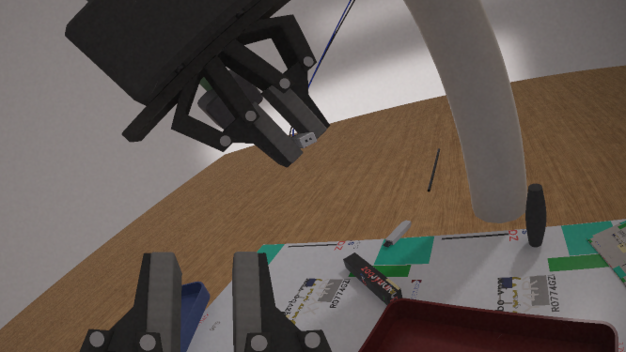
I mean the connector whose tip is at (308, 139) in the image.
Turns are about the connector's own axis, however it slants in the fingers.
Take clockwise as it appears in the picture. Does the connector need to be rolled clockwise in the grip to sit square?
No
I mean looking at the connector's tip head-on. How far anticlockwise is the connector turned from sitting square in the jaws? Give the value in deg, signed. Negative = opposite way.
-19
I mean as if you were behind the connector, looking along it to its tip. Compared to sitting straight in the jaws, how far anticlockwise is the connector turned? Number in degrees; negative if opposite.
19
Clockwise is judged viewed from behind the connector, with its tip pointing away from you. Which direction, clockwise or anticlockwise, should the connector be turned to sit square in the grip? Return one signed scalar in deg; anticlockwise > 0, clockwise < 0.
-19
